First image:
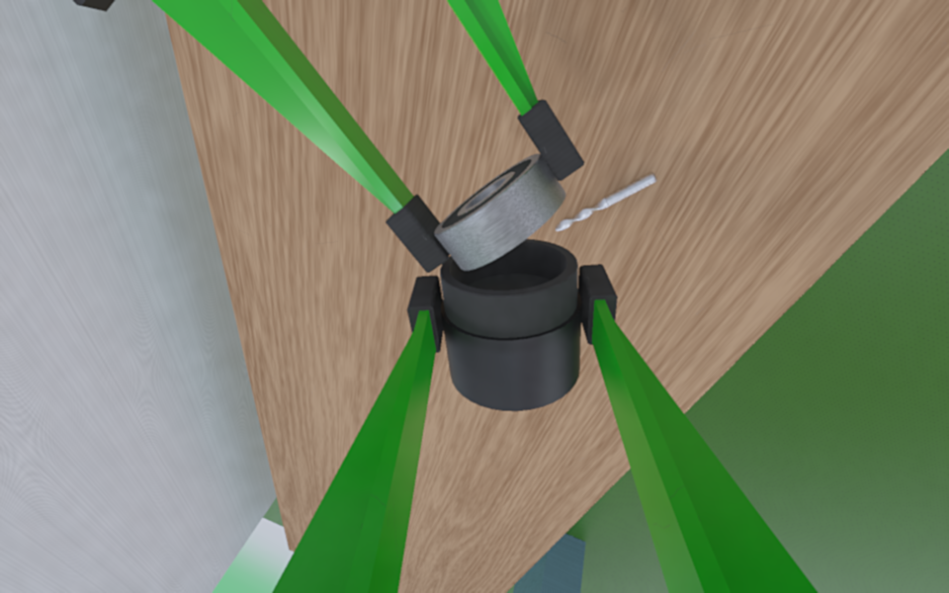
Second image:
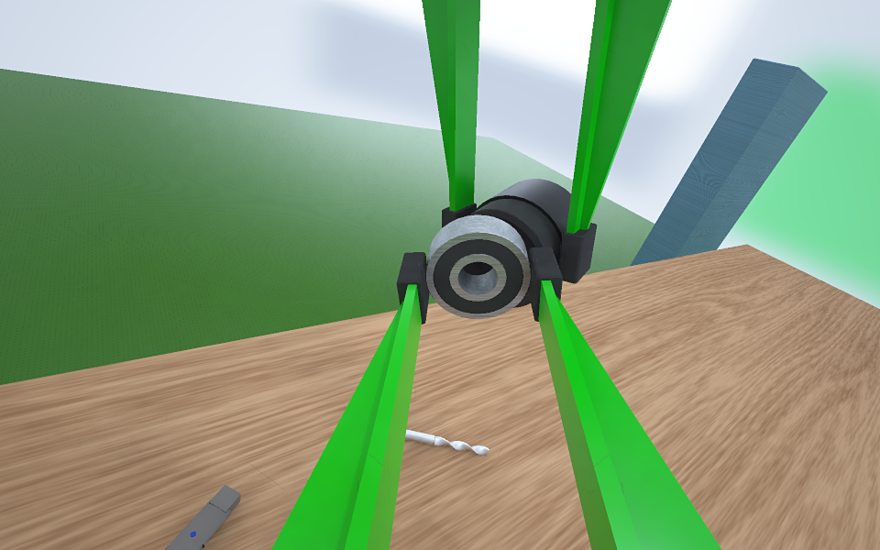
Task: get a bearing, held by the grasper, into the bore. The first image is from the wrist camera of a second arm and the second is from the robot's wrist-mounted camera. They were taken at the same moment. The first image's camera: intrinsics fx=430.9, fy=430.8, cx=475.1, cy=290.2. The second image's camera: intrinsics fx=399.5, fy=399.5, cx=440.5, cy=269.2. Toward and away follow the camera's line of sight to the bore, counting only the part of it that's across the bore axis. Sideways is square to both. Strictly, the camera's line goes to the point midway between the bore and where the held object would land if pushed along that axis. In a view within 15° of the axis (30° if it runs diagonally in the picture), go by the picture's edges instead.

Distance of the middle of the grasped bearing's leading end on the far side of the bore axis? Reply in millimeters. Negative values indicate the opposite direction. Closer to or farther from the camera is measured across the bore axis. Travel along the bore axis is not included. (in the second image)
-3.5
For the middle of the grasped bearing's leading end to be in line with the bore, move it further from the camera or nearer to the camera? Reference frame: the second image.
further
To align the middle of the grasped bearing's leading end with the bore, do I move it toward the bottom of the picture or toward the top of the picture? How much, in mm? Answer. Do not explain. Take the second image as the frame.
down, 5.6 mm
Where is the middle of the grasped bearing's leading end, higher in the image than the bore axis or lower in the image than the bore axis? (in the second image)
higher
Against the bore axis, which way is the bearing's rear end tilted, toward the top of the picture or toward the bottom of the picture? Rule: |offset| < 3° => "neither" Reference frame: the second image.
down
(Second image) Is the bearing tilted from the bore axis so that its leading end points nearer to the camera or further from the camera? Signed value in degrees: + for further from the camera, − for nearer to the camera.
20
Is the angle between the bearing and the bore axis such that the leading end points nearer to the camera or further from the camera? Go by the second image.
further
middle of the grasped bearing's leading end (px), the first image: (510, 229)
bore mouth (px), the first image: (507, 263)
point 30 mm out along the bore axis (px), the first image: (502, 172)
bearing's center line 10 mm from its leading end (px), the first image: (491, 203)
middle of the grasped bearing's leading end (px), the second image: (477, 259)
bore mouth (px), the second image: (497, 260)
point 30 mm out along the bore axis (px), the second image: (459, 292)
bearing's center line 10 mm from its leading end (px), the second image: (477, 273)
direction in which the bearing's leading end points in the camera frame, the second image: [0.05, -0.54, 0.84]
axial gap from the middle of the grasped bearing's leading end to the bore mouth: 14.1 mm
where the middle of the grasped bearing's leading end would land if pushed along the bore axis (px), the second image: (494, 246)
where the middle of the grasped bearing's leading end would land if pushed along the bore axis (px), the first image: (513, 270)
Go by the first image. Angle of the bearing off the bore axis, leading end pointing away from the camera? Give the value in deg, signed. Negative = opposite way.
-5
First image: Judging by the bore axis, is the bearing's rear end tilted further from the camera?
yes
